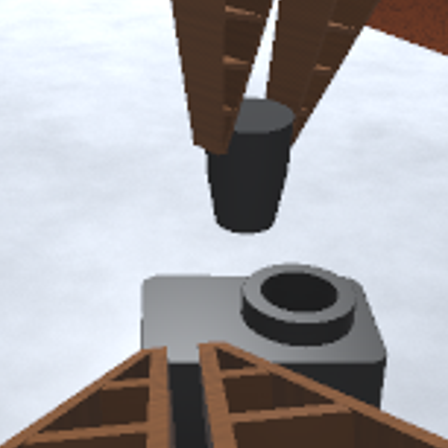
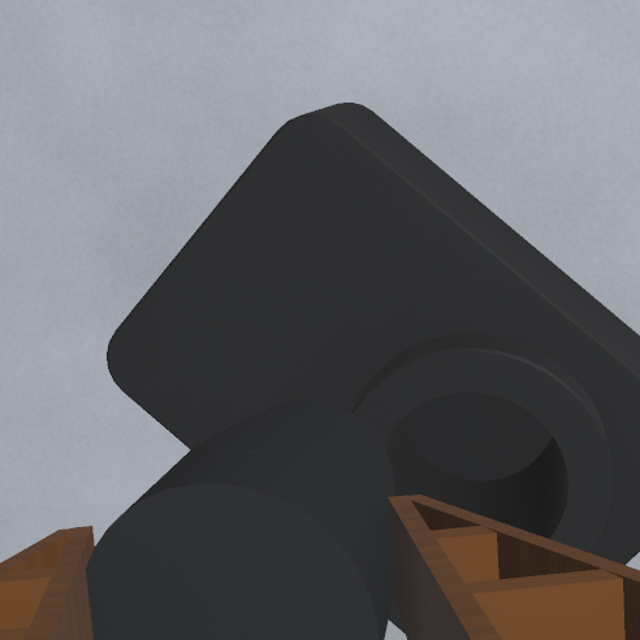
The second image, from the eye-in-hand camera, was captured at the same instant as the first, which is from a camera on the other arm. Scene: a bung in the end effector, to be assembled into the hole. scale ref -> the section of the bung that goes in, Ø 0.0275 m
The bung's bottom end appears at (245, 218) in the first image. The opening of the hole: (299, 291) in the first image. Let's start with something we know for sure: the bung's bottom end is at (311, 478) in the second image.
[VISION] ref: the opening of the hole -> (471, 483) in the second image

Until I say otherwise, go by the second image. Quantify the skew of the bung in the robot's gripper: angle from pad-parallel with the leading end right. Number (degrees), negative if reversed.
+17

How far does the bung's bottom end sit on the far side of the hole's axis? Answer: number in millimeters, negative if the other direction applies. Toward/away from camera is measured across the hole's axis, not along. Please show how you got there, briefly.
The second image: leading end at (311, 478), hole at (471, 483)
The first image: leading end at (245, 218), hole at (299, 291)
Let g be the gap along the axis, d the offset away from the second image's camera, and s the offset to the right in the second image
s ≈ -21.1 mm
In the second image it looks 1.7 mm out along the axis: 0.35 g + 0.92 d + 0.15 s = 1.7
In the first image it looks 23.0 mm out along the axis: 0.86 g - 0.41 d + 0.31 s = 23.0
Solving: g = 31.2 mm, d = -6.6 mm
So: -6.6

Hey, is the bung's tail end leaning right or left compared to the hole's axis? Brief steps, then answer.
Leading end at (311, 478)
30 mm back along its center line: (250, 585)
If it were straight, that would be at (263, 581)
The difference has a component of 12.1 px left
At about 9.88 px/mm, that's 12.1 / 9.88 = 1.2 mm
Its tail end leans asin(1.2 / 30) = 2° that way, so its leading end points right
So: left

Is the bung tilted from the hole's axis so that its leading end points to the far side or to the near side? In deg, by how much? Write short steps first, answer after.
If it were straight, the bung would be seen about 22° from end-on
It's seen about 24° from end-on
Its tail end leans 24 - 22 = 2° to the far side, so its leading end points to the near side
So: near side, 2°

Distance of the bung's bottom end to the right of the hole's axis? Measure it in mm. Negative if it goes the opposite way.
-21.1

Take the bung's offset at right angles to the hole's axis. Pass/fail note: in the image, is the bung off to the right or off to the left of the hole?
Off to the left
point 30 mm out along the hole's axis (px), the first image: (305, 218)
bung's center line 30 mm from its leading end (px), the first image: (248, 140)
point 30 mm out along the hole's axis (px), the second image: (464, 567)
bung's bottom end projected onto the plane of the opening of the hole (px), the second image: (344, 406)
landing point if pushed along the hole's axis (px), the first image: (240, 296)
